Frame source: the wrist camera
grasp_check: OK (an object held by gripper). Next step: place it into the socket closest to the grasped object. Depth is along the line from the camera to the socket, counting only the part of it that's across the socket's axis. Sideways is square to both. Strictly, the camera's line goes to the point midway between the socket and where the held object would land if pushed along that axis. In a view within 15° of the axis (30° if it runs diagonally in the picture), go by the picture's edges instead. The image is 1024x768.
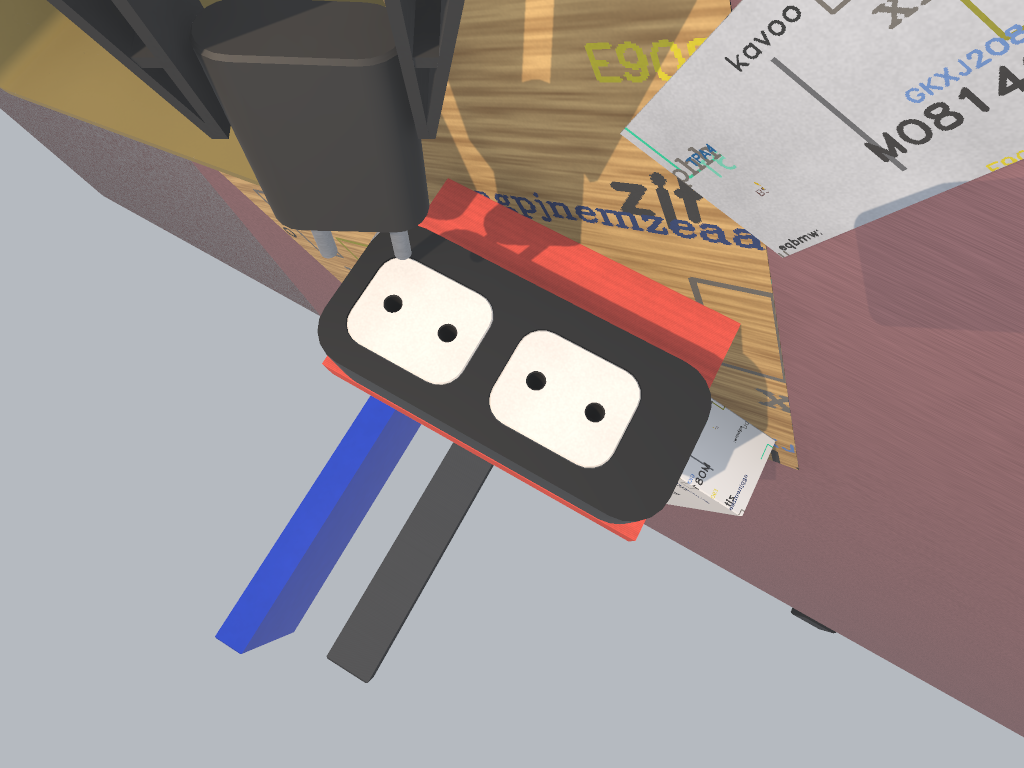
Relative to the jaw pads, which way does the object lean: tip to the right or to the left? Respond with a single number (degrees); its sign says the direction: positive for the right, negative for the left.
-2
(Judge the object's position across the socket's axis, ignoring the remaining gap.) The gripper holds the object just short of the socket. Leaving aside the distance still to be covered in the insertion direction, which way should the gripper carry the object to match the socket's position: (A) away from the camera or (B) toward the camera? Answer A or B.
B
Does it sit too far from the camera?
Yes.
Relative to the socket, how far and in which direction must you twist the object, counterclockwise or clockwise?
Twist it 29° clockwise.
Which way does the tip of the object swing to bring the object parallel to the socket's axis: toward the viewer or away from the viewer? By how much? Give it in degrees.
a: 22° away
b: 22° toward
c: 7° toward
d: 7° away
d
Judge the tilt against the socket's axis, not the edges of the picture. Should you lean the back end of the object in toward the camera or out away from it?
toward
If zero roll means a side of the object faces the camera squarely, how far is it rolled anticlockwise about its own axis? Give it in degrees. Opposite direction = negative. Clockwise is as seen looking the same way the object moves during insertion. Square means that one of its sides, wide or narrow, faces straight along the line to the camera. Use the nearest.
-19
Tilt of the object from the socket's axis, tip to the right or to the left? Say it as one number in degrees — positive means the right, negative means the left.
-6
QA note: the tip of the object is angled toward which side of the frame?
Left
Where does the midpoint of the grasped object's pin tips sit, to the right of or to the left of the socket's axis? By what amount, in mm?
5.9 mm left
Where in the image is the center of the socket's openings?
[420, 318]
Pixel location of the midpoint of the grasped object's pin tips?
[366, 253]
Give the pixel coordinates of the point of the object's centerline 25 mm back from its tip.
[346, 186]
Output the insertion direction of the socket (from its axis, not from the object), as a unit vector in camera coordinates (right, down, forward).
[0.00, 0.28, 0.96]
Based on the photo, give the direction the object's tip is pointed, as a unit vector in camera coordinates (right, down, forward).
[-0.04, 0.42, 0.91]
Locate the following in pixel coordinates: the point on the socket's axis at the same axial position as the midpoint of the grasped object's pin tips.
[405, 282]
